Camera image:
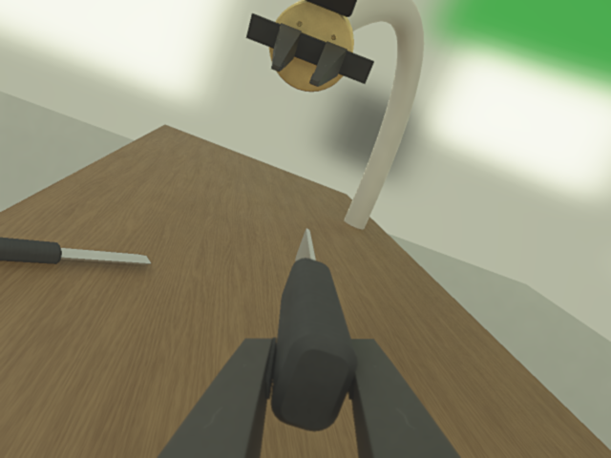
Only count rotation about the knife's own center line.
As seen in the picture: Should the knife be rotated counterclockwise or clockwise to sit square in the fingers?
Counterclockwise
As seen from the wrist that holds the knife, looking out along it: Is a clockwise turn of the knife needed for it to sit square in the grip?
No
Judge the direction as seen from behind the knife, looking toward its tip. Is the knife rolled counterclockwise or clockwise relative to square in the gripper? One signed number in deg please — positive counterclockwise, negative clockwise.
-20
